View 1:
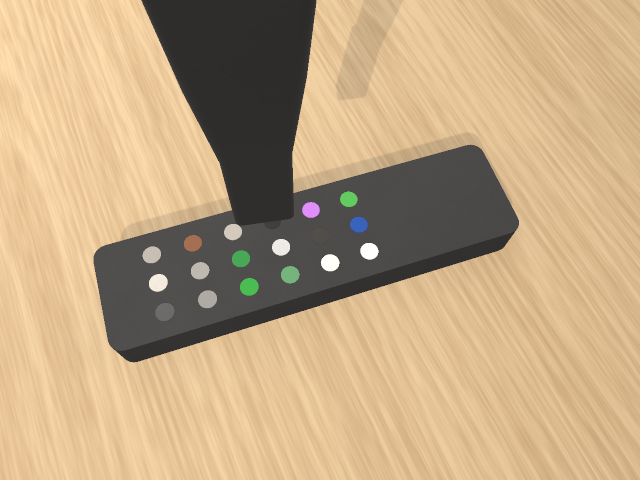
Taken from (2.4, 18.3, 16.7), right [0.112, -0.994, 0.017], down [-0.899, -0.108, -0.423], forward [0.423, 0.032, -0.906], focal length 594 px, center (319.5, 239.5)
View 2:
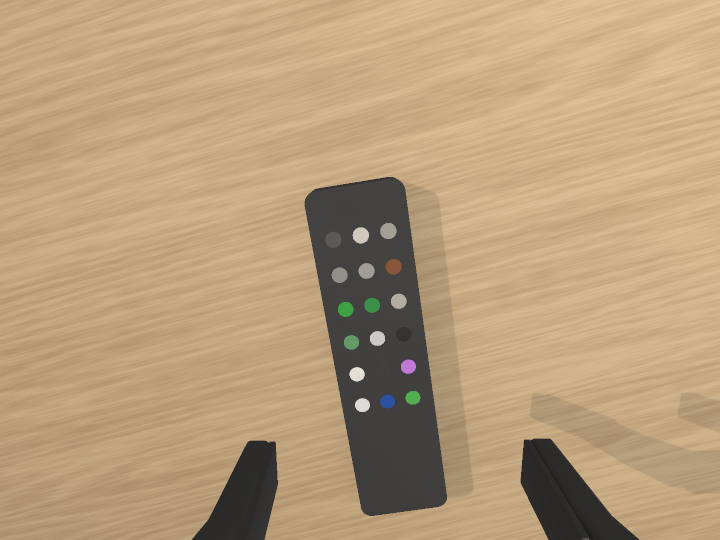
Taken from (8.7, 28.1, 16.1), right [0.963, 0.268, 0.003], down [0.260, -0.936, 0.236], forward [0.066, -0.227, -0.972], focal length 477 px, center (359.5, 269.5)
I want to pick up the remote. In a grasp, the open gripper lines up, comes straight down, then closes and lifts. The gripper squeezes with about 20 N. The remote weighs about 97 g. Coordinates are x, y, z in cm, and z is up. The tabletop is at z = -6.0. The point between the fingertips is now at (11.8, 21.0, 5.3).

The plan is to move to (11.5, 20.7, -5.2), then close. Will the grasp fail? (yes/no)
no

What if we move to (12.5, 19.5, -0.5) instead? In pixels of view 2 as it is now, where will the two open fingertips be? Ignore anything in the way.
(310, 404) and (474, 403)

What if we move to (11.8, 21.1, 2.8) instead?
(291, 406) and (495, 405)
